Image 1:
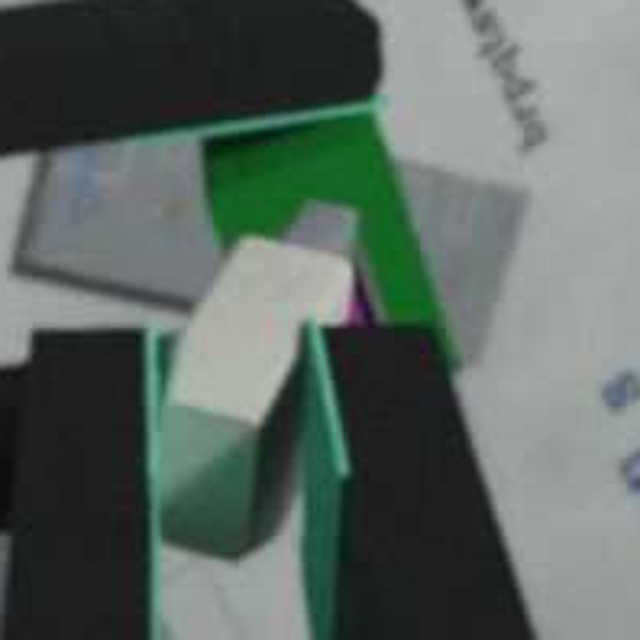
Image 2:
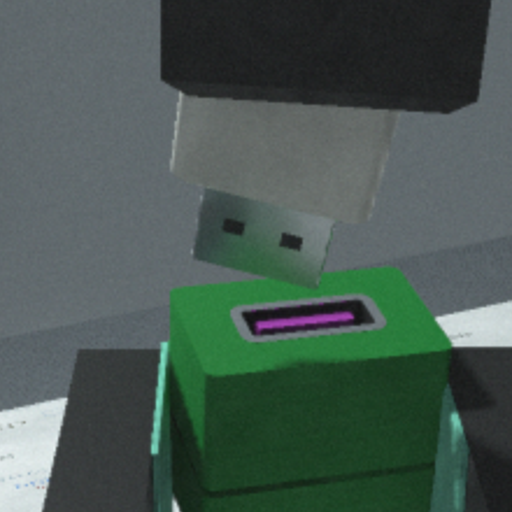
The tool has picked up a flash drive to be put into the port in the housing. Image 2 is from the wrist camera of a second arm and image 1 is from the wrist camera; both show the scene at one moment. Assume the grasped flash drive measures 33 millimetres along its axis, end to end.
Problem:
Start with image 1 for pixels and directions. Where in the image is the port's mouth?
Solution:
(335, 287)
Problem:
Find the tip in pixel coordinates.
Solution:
(325, 265)
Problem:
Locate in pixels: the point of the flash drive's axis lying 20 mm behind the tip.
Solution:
(257, 387)
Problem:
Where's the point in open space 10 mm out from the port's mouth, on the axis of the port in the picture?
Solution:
(345, 332)
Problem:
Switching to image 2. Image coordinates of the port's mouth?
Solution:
(308, 317)
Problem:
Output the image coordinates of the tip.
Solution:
(258, 258)
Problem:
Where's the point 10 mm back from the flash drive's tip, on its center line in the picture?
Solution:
(274, 182)
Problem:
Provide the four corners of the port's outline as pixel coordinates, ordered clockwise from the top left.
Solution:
(239, 311), (360, 299), (377, 323), (252, 337)
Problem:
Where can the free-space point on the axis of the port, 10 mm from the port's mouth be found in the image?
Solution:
(314, 223)
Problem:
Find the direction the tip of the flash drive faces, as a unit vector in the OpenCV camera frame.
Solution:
[-0.13, 0.54, 0.83]
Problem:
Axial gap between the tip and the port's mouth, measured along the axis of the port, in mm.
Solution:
6.9 mm
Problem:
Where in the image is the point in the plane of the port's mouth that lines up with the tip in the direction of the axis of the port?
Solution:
(256, 322)
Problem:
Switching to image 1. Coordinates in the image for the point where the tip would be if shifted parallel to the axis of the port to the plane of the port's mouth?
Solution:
(318, 236)
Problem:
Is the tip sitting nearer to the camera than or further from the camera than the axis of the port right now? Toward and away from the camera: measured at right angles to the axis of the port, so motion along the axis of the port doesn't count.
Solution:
nearer
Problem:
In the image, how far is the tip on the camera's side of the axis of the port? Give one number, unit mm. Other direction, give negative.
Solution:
5.2
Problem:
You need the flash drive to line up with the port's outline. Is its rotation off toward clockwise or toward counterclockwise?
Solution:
It's off toward clockwise.
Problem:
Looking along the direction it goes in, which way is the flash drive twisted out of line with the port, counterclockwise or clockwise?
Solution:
It's twisted 25.5° clockwise out of line.
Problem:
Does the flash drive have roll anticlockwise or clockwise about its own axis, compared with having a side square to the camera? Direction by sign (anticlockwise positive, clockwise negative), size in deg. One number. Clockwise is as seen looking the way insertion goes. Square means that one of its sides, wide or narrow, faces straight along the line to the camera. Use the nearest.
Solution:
18.7
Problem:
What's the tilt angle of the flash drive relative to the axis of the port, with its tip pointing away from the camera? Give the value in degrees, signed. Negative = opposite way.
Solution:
-2.7
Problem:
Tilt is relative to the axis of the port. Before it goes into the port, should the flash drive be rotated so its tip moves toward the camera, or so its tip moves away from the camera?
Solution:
It should be rotated so its tip moves away from the camera.
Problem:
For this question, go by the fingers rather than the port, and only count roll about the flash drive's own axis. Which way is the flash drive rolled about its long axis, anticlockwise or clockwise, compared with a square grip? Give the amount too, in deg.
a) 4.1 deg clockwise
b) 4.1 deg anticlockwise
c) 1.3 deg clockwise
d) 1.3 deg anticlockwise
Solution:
a
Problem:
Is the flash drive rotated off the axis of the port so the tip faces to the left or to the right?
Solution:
right
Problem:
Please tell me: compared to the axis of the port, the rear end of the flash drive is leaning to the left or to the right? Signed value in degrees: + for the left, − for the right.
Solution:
21.2
